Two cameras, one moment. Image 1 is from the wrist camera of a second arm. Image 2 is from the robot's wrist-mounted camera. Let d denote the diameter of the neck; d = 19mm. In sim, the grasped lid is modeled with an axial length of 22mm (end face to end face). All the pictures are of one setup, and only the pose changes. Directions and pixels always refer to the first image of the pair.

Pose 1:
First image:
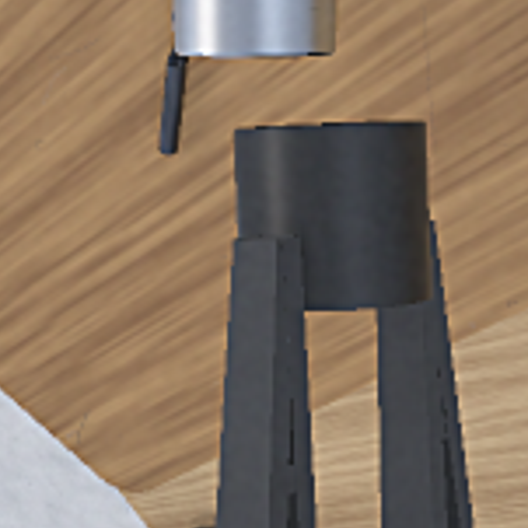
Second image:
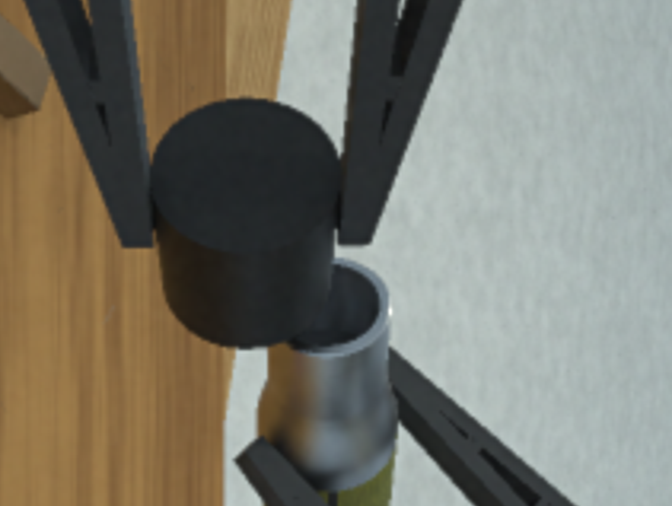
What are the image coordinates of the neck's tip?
(255, 54)

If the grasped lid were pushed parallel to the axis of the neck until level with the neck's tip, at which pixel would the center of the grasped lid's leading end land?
(329, 52)

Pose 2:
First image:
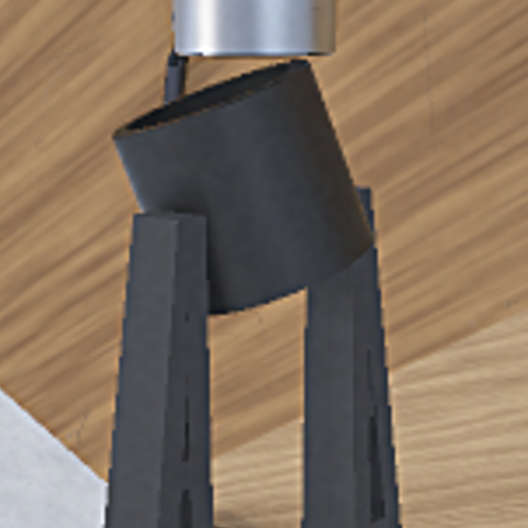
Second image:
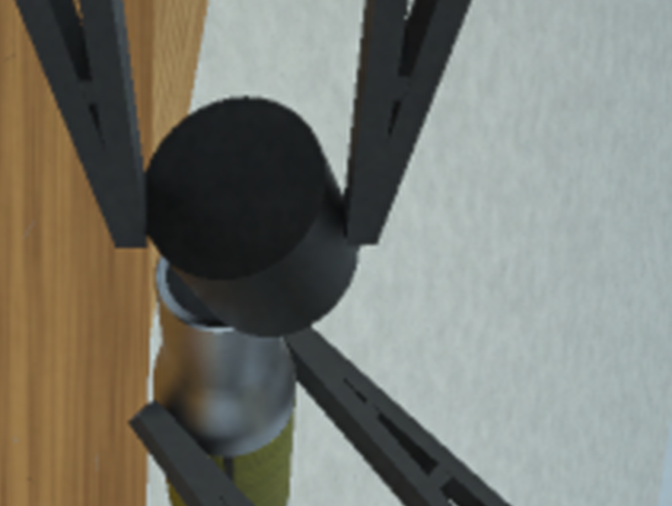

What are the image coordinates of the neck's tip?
(255, 54)

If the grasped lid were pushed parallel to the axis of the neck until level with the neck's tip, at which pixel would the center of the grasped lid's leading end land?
(209, 56)

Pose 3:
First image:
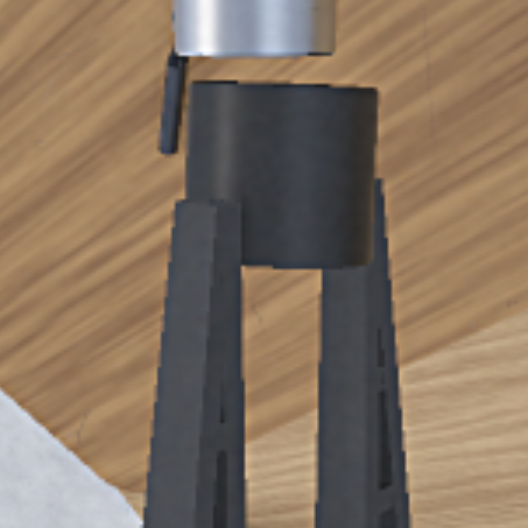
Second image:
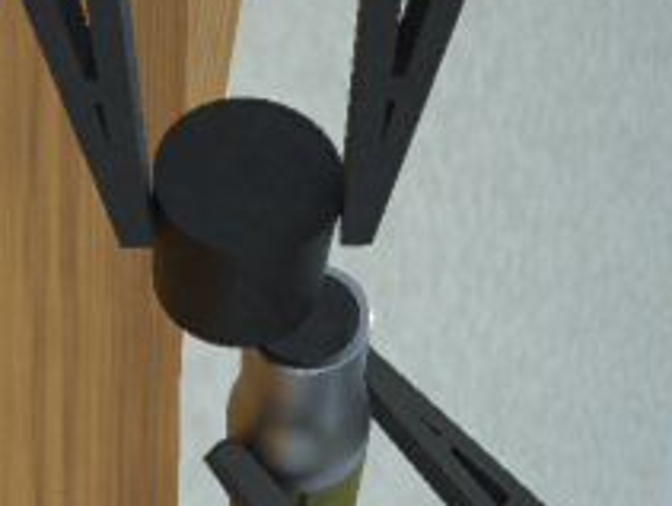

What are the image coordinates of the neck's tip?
(255, 54)

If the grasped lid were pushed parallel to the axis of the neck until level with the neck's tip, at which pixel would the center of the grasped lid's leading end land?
(284, 52)
